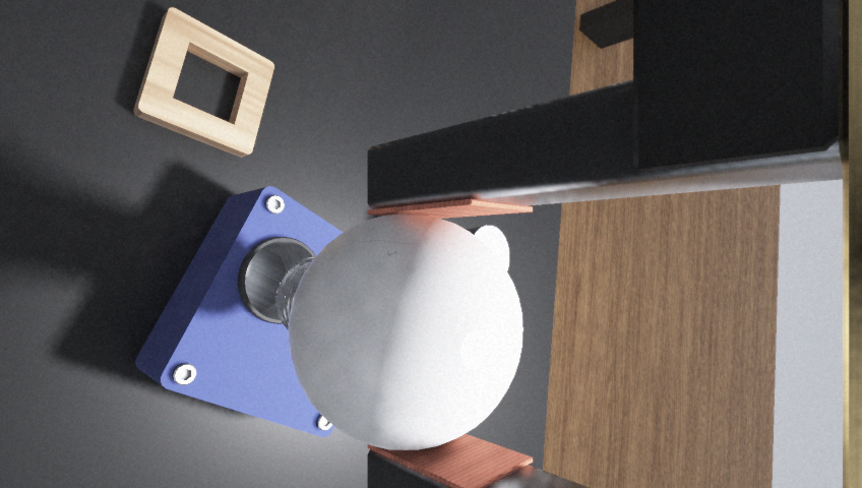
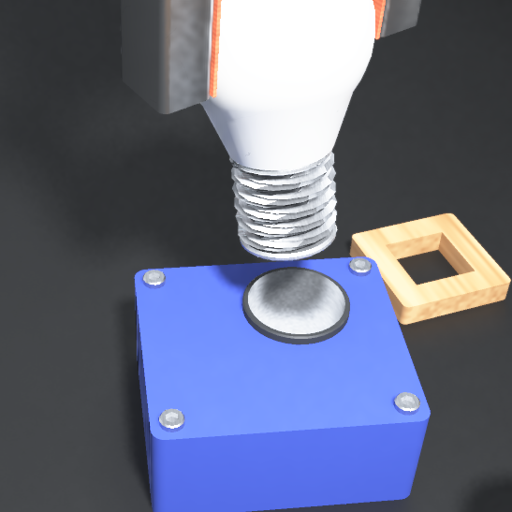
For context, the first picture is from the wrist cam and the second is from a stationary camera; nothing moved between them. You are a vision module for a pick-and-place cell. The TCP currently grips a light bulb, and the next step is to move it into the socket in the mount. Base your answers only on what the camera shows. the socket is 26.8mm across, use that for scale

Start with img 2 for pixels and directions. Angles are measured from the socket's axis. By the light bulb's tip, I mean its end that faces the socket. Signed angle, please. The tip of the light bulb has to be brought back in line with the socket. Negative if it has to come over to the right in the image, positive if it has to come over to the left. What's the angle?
9°
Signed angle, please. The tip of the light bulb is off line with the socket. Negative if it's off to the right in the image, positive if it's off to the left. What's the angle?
-9°
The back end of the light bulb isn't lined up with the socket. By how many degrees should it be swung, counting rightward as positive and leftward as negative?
+9°
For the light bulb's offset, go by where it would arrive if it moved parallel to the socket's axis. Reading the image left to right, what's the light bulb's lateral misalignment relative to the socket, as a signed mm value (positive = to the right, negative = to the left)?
-4.0 mm
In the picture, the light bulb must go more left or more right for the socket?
More right
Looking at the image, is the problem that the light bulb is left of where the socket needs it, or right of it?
It's left of it.
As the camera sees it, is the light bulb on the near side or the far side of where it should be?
the near side
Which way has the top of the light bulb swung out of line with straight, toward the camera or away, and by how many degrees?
Away from the camera, 7°
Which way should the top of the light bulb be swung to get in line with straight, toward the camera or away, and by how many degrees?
Toward the camera, 7°
